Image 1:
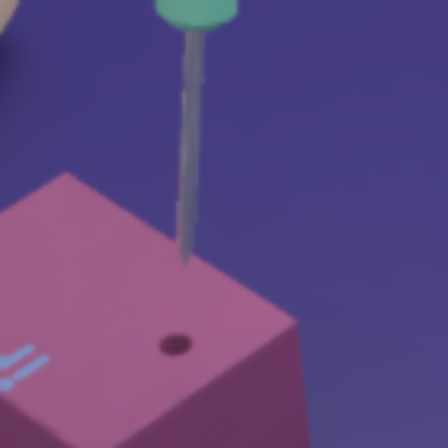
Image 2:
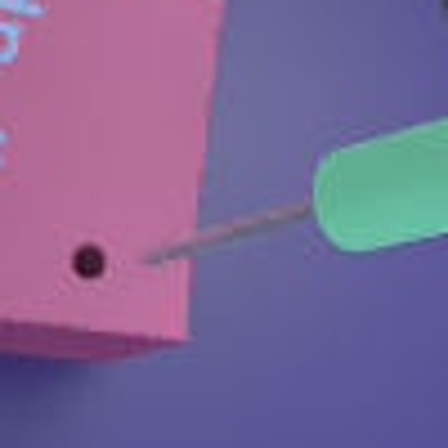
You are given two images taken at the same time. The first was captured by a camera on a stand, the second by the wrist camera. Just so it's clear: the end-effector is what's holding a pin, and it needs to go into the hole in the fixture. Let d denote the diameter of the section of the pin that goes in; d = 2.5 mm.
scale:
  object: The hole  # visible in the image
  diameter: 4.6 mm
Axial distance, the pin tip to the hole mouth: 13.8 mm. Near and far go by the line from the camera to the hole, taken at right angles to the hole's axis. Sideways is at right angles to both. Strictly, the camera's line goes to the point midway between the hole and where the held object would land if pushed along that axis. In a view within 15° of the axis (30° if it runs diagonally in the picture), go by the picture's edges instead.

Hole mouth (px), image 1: (175,343)
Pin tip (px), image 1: (184,266)
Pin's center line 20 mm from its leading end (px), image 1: (190,137)
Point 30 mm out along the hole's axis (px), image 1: (154,176)
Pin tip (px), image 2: (138,261)
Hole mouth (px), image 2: (89,261)
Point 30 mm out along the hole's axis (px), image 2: (174,221)
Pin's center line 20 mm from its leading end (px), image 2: (236,232)
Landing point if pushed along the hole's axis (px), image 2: (101,276)
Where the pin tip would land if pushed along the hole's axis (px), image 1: (193,342)

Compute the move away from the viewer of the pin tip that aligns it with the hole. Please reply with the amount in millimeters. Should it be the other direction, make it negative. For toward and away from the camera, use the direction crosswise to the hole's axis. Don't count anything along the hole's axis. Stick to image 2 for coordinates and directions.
-1

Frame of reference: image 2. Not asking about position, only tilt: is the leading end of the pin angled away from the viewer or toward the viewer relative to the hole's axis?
Toward

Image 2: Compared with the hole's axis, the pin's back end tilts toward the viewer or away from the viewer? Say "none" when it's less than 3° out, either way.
Away

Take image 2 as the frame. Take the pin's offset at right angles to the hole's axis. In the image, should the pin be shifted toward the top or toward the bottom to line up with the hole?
Toward the top

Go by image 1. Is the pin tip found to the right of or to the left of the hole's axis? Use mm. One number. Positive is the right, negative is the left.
3
